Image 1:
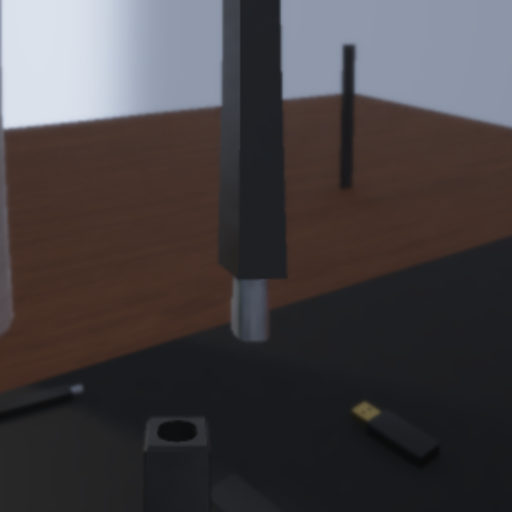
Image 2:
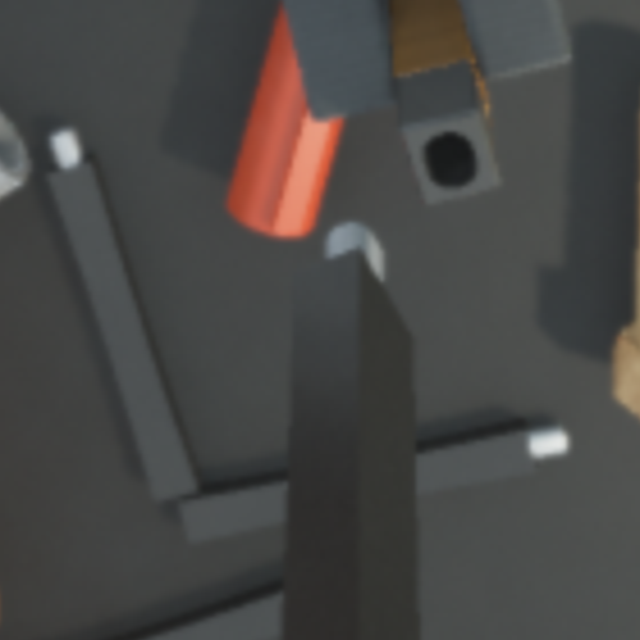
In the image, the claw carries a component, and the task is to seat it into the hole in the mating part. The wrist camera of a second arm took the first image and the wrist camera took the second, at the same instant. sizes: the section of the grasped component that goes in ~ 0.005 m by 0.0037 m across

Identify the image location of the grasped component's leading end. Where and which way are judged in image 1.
[250, 335]

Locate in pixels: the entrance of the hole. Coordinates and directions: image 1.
[177, 430]

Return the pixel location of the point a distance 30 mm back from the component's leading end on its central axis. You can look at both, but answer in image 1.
[250, 66]

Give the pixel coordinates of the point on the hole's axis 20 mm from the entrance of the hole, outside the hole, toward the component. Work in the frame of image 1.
[177, 238]

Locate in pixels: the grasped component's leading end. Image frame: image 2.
[354, 247]

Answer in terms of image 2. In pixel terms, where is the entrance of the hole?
[450, 160]

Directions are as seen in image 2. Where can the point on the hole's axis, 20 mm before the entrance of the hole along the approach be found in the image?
[470, 326]

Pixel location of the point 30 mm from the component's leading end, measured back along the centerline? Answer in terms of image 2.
[352, 557]

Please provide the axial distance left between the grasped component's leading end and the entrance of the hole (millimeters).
9.9 mm

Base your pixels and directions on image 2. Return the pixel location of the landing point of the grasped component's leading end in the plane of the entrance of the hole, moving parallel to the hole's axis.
[352, 170]

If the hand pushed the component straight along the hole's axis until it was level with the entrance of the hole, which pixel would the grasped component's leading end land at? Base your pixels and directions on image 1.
[252, 435]

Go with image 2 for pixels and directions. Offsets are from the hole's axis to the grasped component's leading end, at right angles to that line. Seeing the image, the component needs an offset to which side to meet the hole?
The right

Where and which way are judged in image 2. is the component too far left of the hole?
yes

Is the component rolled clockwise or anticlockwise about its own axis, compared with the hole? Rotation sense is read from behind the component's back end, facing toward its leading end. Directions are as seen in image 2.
Anticlockwise

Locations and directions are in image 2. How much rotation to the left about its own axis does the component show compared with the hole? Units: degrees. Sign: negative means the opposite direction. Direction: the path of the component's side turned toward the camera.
+10

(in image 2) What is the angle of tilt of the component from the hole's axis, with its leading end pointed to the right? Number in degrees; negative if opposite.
+1

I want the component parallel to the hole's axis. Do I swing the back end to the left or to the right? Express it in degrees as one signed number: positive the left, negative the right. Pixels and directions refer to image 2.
-1

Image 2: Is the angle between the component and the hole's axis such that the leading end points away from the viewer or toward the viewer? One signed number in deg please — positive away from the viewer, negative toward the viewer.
+1
